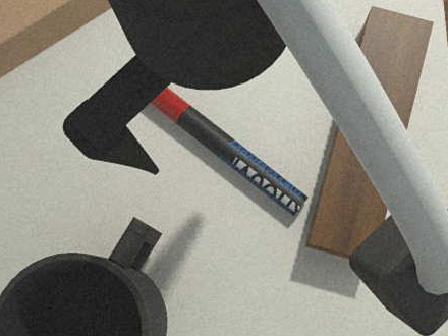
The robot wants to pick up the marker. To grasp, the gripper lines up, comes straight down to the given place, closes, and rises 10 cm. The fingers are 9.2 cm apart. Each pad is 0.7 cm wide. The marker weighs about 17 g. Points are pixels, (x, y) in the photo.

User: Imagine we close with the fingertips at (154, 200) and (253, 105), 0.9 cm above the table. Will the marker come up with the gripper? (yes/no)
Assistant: yes
